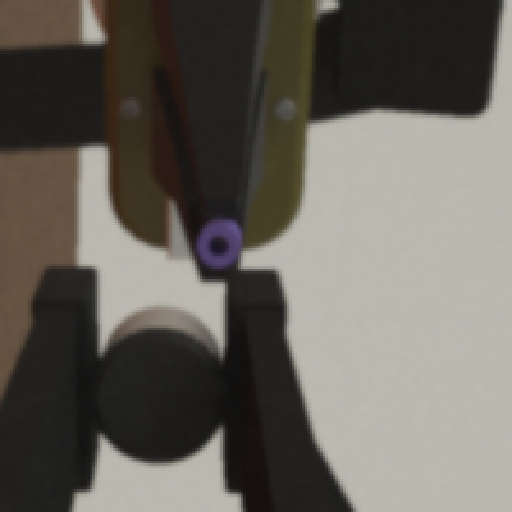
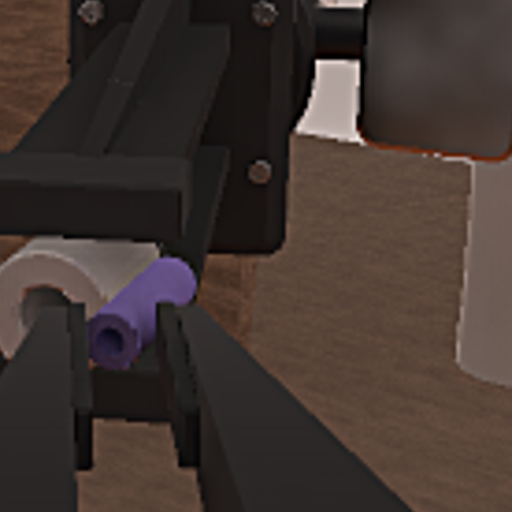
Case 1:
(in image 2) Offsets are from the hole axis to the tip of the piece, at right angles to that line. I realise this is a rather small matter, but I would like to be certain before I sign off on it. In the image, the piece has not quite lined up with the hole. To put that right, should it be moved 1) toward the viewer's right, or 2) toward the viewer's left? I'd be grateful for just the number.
2
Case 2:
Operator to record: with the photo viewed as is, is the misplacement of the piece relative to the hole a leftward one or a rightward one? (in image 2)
Rightward
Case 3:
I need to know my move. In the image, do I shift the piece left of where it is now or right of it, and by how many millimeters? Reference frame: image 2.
Left of it, 16.2 mm
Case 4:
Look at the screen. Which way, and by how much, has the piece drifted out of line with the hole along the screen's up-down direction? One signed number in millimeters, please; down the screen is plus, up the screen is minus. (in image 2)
-8.1 mm
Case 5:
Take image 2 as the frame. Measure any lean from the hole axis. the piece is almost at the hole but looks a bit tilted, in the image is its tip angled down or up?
its tip is angled down.
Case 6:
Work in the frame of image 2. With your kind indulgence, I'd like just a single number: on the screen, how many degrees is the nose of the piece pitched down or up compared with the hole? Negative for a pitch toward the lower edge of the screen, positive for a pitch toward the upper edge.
-3°
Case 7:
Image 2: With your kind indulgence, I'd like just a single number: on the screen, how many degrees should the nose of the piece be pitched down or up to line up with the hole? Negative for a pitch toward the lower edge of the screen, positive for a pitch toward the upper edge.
+3°
